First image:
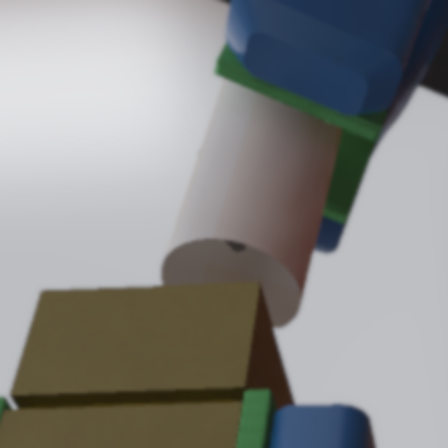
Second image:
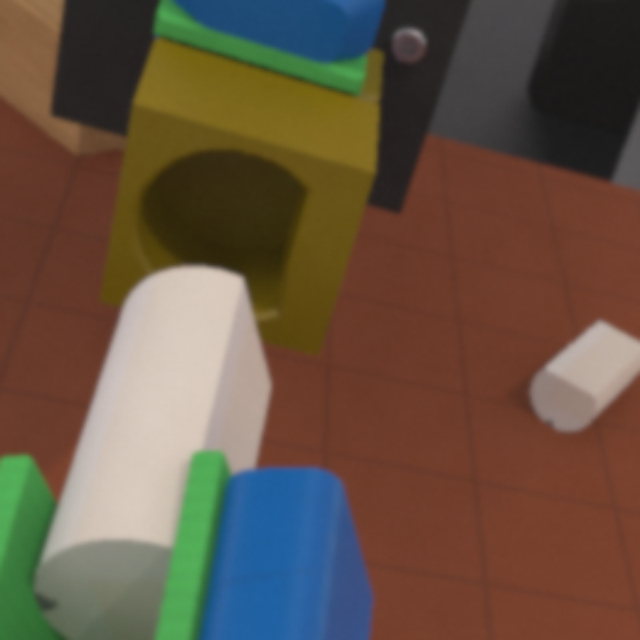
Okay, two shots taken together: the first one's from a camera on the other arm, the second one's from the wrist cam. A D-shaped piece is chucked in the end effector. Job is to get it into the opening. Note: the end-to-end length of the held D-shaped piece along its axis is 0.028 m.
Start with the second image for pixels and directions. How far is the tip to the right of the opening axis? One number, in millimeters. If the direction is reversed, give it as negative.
0

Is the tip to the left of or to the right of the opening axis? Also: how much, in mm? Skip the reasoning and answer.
0 mm

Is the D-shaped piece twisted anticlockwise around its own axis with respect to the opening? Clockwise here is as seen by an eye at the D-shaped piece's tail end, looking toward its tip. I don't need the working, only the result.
Yes

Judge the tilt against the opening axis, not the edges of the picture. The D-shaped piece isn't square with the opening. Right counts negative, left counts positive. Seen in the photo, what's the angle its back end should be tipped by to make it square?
-2°

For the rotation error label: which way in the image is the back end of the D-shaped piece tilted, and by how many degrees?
Left, 2°

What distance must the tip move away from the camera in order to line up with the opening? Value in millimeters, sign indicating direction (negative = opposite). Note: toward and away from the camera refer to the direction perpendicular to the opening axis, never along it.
-4

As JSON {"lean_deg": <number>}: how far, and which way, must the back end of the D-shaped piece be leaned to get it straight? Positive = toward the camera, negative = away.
{"lean_deg": 6}
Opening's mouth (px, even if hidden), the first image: (179, 358)
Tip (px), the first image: (231, 289)
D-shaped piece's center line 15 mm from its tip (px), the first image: (261, 183)
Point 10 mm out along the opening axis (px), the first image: (194, 281)
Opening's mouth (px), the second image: (233, 239)
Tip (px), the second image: (209, 335)
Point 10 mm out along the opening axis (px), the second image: (219, 308)
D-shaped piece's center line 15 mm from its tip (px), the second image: (175, 469)
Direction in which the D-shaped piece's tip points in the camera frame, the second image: [0.00, -0.74, 0.67]
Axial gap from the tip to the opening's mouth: 9 mm
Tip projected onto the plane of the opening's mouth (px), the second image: (221, 276)
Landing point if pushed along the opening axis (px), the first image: (220, 355)

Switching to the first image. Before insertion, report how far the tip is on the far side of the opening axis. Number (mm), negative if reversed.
-2

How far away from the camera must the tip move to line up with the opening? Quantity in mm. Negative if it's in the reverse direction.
2

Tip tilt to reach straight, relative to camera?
4° toward the camera.
